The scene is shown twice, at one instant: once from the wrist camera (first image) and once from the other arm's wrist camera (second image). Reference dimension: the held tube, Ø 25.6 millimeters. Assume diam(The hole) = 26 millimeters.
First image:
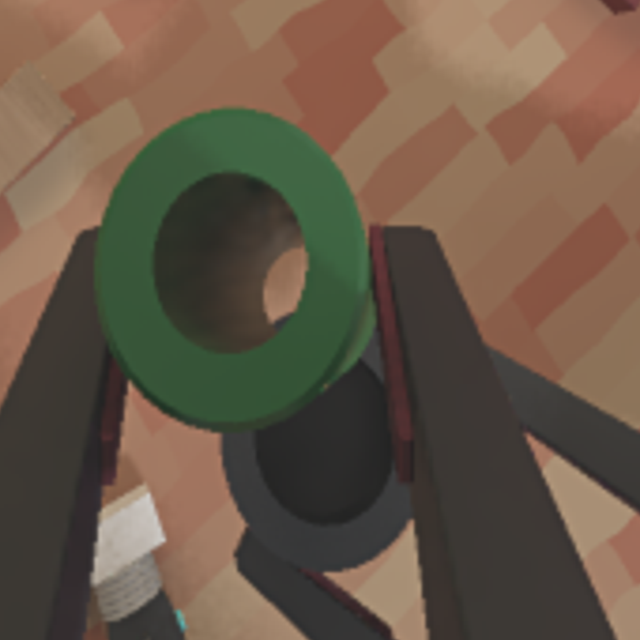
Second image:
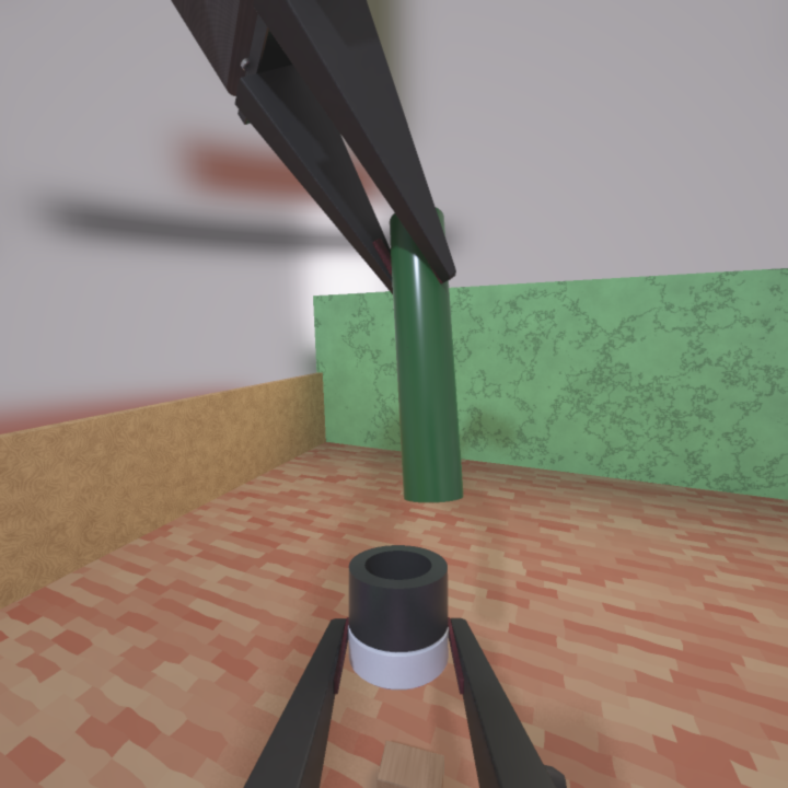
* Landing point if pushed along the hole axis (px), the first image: (300, 299)
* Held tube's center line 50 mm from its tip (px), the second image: (426, 381)
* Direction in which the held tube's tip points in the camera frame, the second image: [0.05, 0.99, -0.11]
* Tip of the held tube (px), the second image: (433, 497)
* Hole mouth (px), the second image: (398, 563)
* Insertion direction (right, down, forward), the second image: [0.00, 1.00, -0.03]
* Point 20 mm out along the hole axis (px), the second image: (398, 511)
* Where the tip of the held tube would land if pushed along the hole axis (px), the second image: (433, 549)
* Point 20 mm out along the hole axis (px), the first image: (330, 439)

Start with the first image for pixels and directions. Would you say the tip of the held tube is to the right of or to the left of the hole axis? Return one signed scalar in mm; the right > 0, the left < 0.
-4

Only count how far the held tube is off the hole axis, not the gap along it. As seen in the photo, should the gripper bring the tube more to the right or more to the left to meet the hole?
It should bring it more to the right.

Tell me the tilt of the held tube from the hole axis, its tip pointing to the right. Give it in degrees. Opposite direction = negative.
5

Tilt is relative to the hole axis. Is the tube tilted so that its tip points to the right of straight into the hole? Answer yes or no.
yes
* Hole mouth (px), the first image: (325, 432)
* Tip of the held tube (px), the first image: (304, 295)

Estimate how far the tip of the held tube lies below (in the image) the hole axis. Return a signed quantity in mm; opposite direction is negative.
-20

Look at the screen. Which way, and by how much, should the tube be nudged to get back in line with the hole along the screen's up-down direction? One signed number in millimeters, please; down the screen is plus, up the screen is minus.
+20 mm

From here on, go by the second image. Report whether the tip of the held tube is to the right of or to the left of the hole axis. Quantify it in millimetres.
Right, 14 mm
